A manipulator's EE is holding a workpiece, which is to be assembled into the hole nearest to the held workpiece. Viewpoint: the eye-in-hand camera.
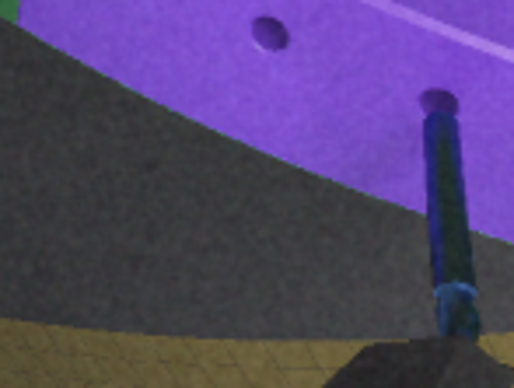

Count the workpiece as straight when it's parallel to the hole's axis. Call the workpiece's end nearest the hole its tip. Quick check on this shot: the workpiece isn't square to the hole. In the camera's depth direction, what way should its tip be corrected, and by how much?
Away from the camera, 7°
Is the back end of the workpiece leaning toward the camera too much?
No
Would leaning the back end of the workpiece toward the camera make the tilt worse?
No
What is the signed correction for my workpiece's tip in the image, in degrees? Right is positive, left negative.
9°
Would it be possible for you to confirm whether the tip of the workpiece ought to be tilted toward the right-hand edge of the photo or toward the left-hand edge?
It ought to be tilted toward the right-hand edge.
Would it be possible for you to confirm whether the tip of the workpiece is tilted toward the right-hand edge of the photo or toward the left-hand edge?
It is tilted toward the left-hand edge.
